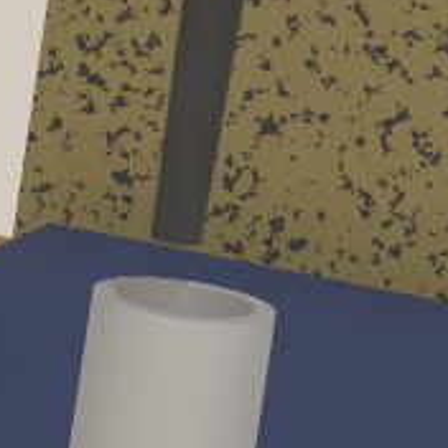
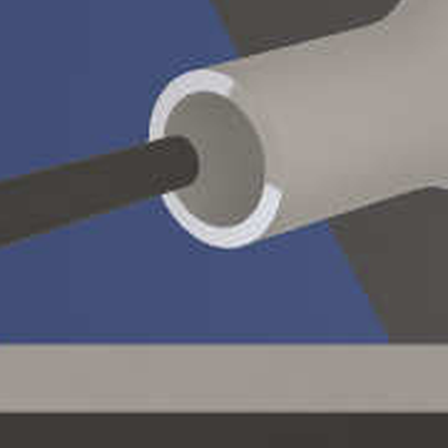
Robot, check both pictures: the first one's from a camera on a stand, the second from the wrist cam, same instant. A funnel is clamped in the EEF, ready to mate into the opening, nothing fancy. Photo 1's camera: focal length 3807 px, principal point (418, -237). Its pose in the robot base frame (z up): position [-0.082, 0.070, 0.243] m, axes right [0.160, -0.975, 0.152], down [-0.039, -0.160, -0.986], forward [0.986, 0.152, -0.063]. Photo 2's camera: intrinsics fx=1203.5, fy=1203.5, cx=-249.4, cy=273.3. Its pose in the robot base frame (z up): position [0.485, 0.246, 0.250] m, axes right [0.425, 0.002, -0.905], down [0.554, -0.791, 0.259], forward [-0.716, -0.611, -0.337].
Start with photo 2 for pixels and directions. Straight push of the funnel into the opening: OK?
Yes. It's lined up and straight, so guide it straight in.
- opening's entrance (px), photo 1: (184, 299)
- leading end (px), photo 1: (175, 239)
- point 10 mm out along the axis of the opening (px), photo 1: (196, 223)
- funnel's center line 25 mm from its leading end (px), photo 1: (205, 49)
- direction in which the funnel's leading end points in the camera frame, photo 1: [-0.15, 0.99, 0.06]
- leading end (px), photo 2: (179, 161)
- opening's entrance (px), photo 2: (211, 160)
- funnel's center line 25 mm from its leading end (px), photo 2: (14, 209)
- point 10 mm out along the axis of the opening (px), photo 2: (150, 177)
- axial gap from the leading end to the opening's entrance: 7 mm
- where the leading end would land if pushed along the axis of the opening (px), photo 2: (224, 148)
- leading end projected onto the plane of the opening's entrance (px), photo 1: (167, 293)
